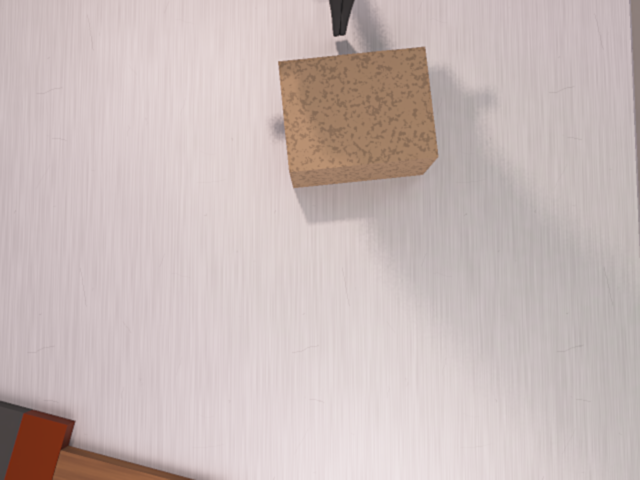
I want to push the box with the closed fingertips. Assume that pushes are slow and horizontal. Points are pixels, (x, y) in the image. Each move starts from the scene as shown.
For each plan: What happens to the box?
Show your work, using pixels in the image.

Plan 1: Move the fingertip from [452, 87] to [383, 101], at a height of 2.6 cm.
Center of mass: [355, 121]
Looking along the push, its line passes 0.8 cm right of the center of mass.
Pushing on the right turns it counterclockwise.
Answer: It slides, and turns counterclockwise by about 10° (seen from above).

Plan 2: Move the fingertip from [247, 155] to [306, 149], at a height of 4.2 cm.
Center of mass: [355, 121]
Looking along the push, its line passes 1.6 cm right of the center of mass.
Pushing on the right turns it counterclockwise.
Answer: It slides, and turns counterclockwise by about 5° (seen from above).

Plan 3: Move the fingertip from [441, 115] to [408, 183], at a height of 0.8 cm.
Center of mass: [355, 121]
Looking along the push, its line passes 4.3 cm left of the center of mass.
Pushing on the left turns it clockwise.
Answer: It slides, and turns clockwise by about 20° (seen from above).

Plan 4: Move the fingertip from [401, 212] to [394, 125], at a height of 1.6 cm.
Center of mass: [355, 121]
Looking along the push, its line passes 2.4 cm right of the center of mass.
Pushing on the right turns it counterclockwise.
Answer: It slides, and turns counterclockwise by about 25° (seen from above).

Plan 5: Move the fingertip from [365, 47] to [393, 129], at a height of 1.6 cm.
Center of mass: [355, 121]
Looking along the push, its line passes 2.2 cm left of the center of mass.
Pushing on the left turns it clockwise.
Answer: It slides, and turns clockwise by about 35° (seen from above).

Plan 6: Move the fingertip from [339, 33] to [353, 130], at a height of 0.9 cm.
Center of mass: [355, 121]
The line of the push goes through the center of mass.
That leaves almost no lever to turn it.
Answer: It slides along with almost no turn.

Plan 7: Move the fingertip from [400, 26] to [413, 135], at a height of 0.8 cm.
Center of mass: [355, 121]
Looking along the push, its line passes 3.5 cm left of the center of mass.
Pushing on the left turns it clockwise.
Answer: It slides, and turns clockwise by about 35° (seen from above).

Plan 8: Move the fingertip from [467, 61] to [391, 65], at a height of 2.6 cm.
Center of mass: [355, 121]
Looking along the push, its line passes 3.2 cm right of the center of mass.
Pushing on the right turns it counterclockwise.
Answer: It slides, and turns counterclockwise by about 15° (seen from above).
